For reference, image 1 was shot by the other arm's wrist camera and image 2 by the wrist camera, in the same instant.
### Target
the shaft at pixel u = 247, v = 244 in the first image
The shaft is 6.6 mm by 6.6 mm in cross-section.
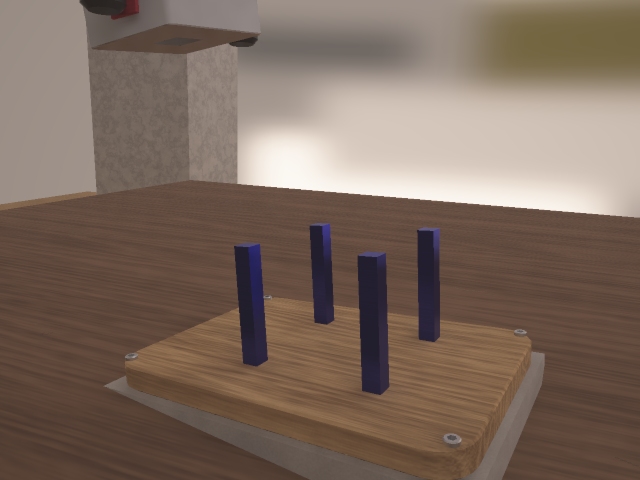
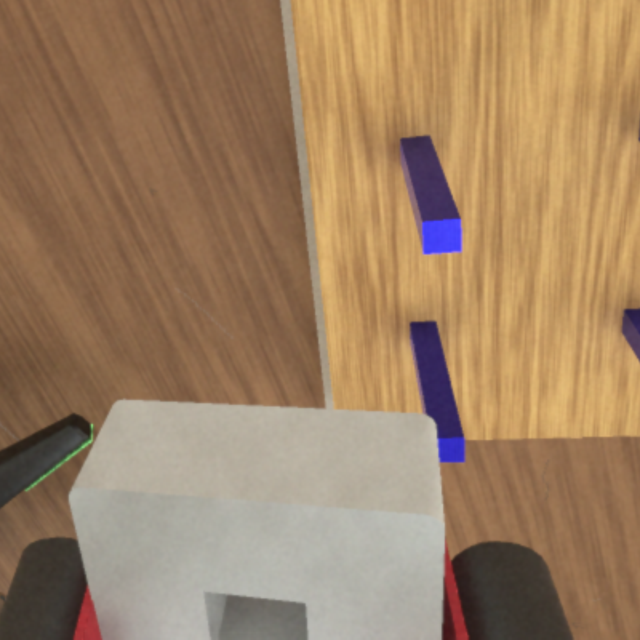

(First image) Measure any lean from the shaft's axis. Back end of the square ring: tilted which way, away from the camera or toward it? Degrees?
Toward the camera, 2°
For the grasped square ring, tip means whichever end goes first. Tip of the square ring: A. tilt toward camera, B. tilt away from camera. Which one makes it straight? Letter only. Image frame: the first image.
A
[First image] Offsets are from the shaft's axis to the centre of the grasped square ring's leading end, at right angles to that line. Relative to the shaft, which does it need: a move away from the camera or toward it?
away
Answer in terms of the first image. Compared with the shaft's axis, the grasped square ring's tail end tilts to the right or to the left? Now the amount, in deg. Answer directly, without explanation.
4° left
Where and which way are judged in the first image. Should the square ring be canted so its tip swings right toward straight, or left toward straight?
Left
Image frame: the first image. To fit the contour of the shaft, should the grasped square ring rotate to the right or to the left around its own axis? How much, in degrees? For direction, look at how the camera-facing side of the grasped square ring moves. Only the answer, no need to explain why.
3° right
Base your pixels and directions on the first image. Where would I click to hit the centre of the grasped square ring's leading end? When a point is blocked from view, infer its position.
[178, 41]
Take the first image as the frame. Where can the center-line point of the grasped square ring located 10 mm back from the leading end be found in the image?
[172, 5]
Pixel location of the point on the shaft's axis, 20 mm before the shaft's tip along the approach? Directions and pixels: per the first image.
[243, 189]
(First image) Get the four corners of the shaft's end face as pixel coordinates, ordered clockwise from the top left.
[234, 246], [245, 242], [260, 243], [248, 247]
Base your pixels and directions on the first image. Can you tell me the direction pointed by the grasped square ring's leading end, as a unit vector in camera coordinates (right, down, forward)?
[0.11, 0.97, 0.22]
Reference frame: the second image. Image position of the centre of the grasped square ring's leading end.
[275, 526]
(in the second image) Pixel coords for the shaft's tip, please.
[442, 236]
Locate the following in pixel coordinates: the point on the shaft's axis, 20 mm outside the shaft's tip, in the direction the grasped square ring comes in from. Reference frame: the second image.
[459, 293]
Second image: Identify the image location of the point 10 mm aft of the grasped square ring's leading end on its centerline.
[263, 595]
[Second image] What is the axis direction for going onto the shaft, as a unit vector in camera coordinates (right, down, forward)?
[0.17, -0.47, 0.87]
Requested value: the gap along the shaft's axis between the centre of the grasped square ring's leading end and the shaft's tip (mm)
65.6
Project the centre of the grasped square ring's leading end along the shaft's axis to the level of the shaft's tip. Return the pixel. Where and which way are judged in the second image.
[291, 263]
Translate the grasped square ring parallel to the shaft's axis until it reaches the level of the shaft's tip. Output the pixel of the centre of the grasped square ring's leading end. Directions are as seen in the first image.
[198, 261]
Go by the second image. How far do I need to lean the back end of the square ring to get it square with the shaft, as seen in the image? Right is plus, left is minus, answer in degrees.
4°
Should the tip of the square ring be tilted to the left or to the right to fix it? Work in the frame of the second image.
The tip should be tilted to the left.
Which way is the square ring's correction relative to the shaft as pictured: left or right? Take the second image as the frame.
Right
